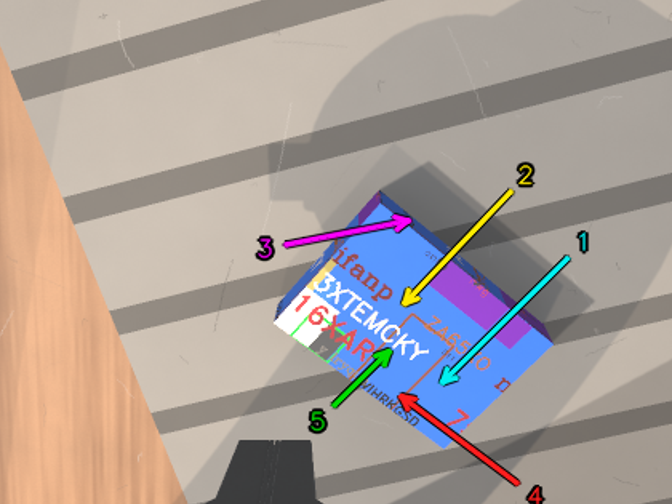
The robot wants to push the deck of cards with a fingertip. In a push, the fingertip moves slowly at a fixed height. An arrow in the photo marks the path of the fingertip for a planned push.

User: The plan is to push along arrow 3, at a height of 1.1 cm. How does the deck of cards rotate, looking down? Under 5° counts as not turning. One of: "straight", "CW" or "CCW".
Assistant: CW
